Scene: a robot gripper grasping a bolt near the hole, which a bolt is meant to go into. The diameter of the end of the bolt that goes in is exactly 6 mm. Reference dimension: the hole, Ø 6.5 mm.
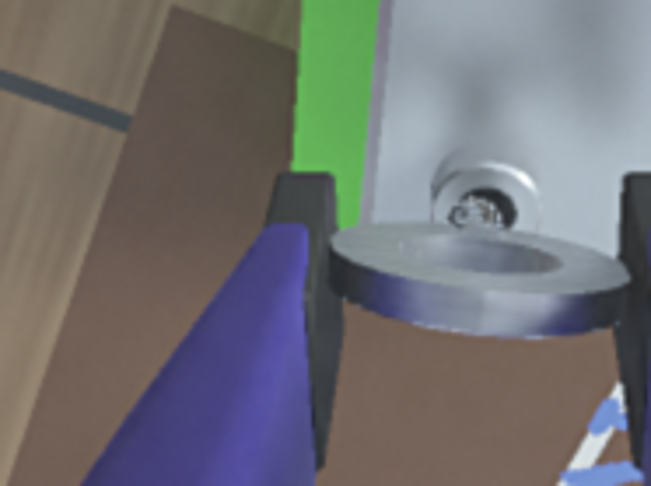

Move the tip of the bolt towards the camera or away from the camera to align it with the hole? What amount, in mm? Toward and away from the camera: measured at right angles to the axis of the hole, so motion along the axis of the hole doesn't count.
away, 0.6 mm
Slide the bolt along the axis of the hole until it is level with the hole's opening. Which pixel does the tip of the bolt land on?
[473, 209]
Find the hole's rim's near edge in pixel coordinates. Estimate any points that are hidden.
[486, 186]
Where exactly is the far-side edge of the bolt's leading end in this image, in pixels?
[473, 254]
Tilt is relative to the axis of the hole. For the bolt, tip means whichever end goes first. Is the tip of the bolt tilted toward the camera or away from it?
away
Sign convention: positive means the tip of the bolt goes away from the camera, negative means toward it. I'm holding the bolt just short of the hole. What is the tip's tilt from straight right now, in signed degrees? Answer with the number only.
21
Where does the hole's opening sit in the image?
[486, 213]
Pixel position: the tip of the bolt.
[473, 226]
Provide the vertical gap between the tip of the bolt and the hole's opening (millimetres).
3.4 mm
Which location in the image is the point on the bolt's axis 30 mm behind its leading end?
[480, 298]
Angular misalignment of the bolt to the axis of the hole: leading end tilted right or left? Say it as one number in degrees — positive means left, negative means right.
+1
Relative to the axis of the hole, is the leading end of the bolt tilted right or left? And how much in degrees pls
left, 1°
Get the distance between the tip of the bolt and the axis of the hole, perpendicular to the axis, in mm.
1.4 mm
